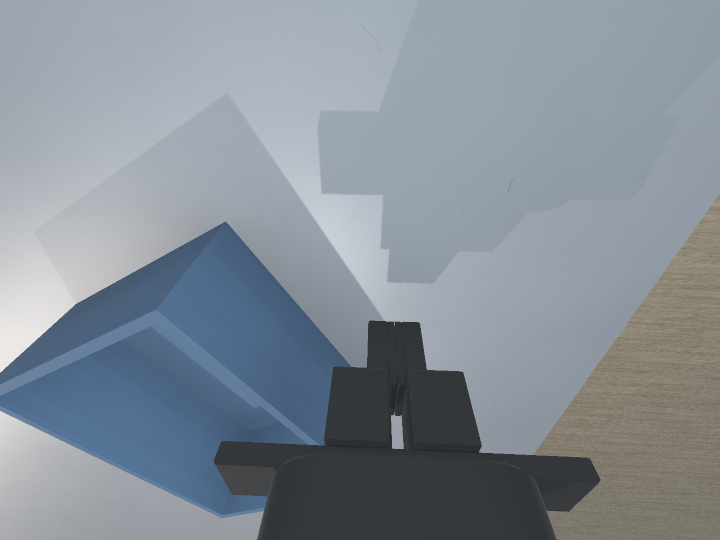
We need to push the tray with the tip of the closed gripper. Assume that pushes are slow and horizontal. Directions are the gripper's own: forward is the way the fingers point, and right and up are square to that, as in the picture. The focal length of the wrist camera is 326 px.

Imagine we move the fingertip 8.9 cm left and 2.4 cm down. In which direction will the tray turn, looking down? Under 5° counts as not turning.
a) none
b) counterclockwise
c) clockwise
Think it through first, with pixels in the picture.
The push goes from (392, 337) to (192, 366).
In the picture, it goes mostly left.
The center of mass is at (228, 384). Projected to the push's height, it's at (224, 393).
The push's line passes above the center of mass.
Pushing left, above the center of mass, turns it counterclockwise.
Answer: b
